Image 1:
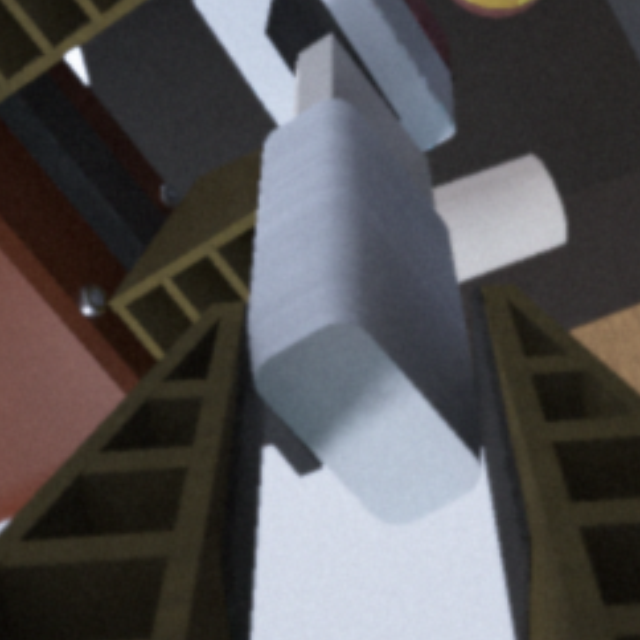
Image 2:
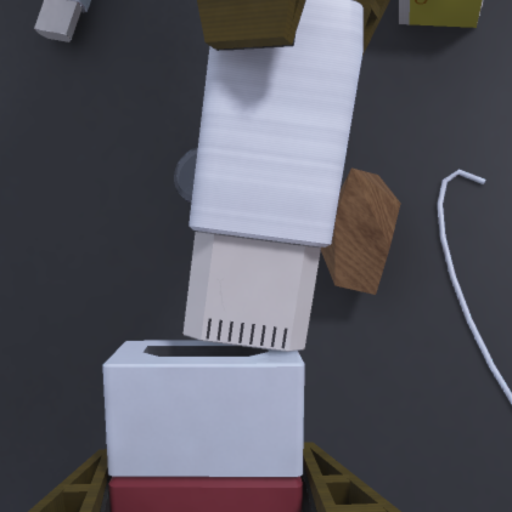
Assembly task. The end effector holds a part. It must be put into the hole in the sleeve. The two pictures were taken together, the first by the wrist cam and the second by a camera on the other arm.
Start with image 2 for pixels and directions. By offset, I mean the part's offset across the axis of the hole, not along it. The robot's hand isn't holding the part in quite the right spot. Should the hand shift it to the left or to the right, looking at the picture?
It should shift it to the left.
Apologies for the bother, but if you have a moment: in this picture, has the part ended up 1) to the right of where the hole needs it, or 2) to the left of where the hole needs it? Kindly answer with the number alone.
1
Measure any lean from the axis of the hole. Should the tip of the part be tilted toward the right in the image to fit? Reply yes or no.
yes
